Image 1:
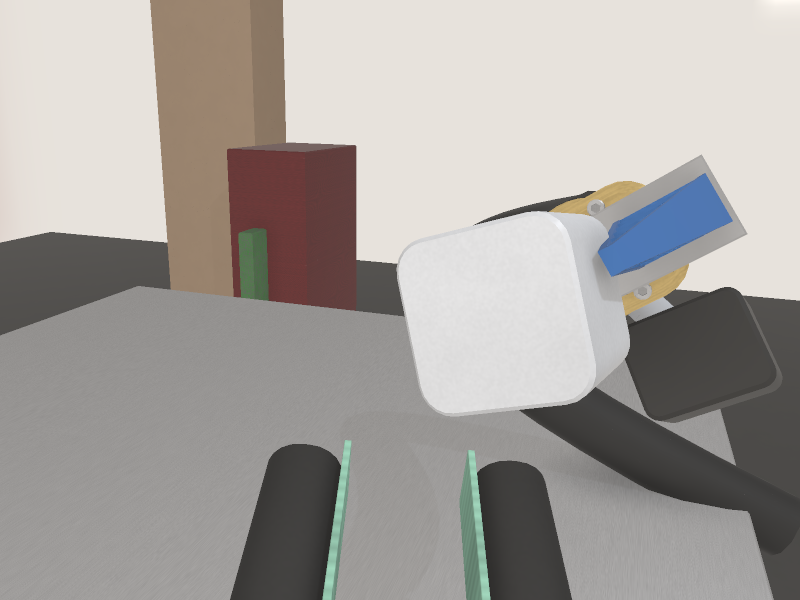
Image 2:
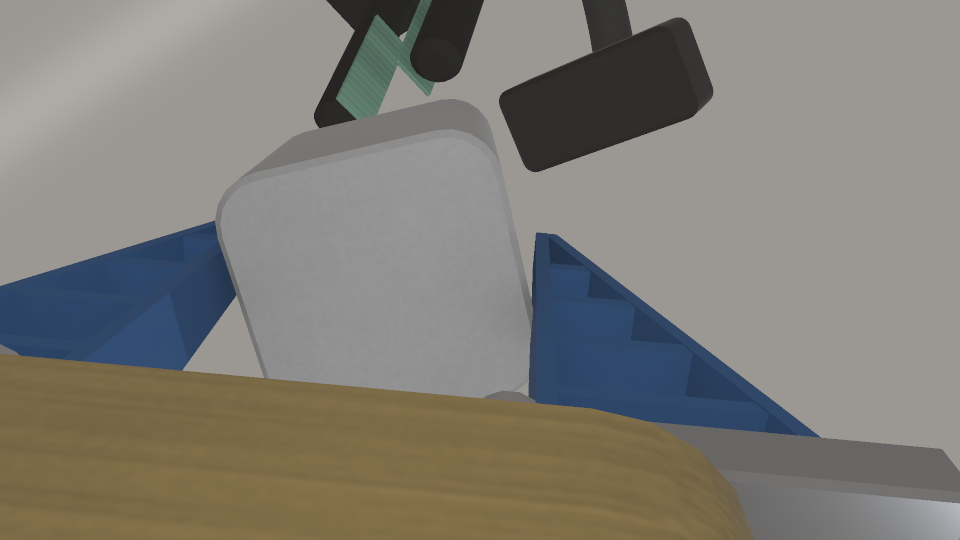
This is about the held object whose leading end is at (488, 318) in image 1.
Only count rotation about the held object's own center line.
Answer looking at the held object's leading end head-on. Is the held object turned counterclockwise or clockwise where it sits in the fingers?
Clockwise
